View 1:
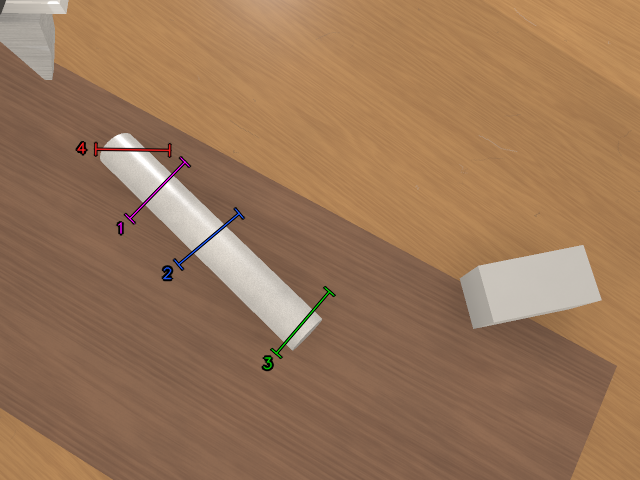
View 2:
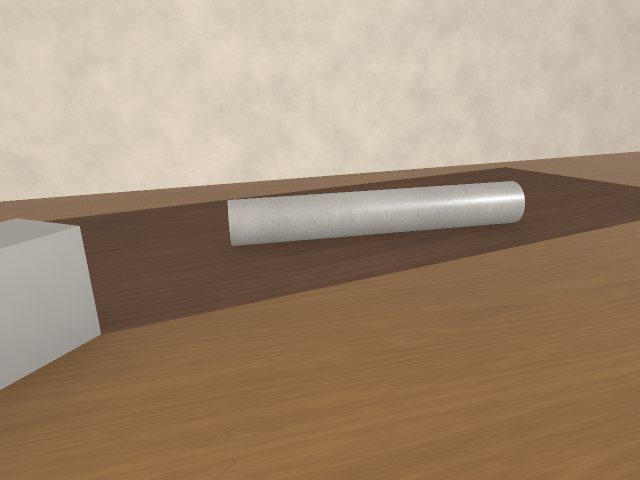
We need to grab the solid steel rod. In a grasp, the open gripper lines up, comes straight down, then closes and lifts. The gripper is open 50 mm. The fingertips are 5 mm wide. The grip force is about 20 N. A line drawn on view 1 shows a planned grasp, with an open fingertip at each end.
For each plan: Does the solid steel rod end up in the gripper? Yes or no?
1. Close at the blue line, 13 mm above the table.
Yes
